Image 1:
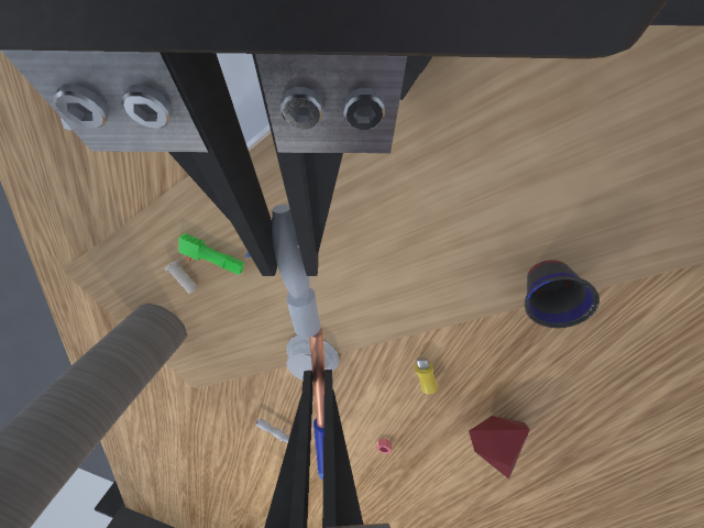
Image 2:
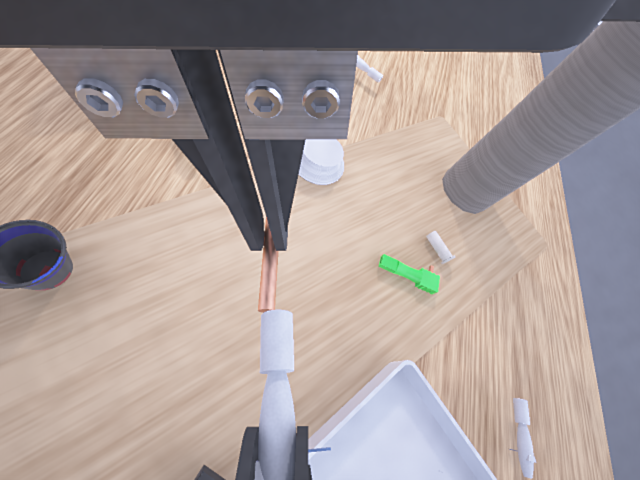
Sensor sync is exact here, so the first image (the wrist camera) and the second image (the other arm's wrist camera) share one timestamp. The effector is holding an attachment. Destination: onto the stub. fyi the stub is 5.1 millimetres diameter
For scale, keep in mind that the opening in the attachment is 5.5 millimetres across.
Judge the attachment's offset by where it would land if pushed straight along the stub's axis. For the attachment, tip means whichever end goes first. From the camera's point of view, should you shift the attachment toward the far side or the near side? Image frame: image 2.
The near side
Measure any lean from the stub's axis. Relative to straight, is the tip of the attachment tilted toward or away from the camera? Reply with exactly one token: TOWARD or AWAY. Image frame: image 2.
AWAY
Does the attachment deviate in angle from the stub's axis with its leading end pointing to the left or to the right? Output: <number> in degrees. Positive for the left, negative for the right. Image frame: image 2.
+3
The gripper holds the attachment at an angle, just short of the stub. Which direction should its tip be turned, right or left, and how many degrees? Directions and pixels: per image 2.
Right, 3 degrees
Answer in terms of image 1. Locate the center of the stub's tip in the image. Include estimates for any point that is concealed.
(315, 332)
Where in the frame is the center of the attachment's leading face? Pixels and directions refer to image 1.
(307, 327)
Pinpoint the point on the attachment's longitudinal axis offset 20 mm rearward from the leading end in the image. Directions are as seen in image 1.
(298, 287)
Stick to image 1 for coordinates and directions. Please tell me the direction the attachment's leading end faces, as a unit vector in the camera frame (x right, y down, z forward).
[0.05, 0.77, 0.64]
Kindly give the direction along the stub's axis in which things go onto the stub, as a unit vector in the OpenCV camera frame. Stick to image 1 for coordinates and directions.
[-0.01, 0.82, 0.58]
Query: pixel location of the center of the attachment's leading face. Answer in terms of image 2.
(276, 314)
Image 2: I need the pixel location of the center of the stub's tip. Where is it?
(266, 311)
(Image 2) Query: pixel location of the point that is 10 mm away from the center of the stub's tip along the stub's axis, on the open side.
(263, 346)
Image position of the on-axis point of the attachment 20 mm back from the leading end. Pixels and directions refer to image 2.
(277, 387)
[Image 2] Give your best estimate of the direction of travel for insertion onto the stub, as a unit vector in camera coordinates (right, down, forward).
[-0.01, -0.90, 0.44]
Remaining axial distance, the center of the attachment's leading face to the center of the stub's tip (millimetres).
0.6 mm
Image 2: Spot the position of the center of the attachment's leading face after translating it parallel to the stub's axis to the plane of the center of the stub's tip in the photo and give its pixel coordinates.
(276, 312)
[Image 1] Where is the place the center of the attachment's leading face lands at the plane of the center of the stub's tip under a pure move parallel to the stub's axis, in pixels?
(307, 328)
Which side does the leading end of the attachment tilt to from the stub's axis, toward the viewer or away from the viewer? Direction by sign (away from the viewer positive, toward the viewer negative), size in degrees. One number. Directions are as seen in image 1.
+4
